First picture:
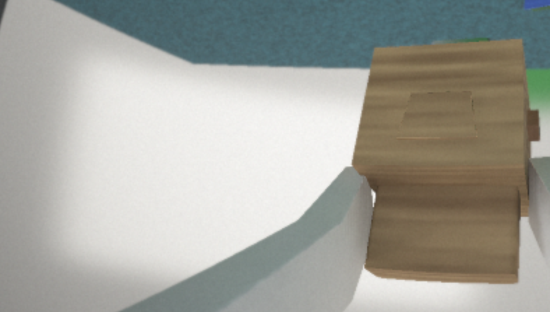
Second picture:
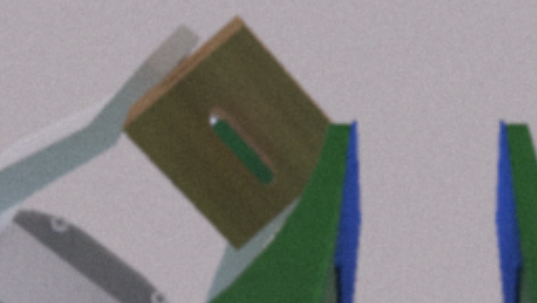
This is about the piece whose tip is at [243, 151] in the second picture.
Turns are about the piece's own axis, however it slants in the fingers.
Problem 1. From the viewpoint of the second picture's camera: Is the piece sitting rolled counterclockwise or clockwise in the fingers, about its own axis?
Clockwise
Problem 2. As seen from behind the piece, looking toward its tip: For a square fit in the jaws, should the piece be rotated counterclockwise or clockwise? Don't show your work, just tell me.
Clockwise
